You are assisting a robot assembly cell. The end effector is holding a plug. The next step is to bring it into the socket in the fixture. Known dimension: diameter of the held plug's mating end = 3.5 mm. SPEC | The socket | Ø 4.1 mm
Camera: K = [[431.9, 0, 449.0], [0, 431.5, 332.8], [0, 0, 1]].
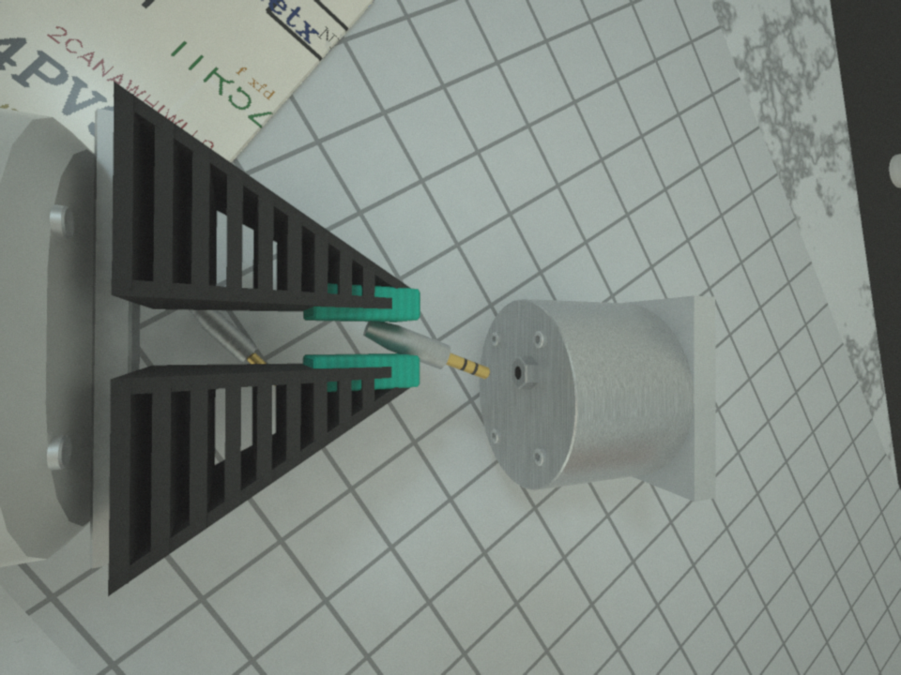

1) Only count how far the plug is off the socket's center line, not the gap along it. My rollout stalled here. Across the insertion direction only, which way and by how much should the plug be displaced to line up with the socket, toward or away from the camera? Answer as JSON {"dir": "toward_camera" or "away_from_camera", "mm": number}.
{"dir": "away_from_camera", "mm": 2.8}

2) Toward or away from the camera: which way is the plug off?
Toward the camera

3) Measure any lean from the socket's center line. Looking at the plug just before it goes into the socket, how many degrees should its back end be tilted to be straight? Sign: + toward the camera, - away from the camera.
-2.7°

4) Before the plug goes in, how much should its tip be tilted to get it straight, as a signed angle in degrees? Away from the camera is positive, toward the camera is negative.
-2.7°

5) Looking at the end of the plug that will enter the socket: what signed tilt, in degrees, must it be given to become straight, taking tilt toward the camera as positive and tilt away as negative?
2.7°

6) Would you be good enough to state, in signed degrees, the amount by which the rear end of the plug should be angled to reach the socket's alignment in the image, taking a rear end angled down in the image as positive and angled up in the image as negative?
+20.3°

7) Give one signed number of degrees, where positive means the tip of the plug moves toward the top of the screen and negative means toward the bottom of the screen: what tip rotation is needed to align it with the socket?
20.3
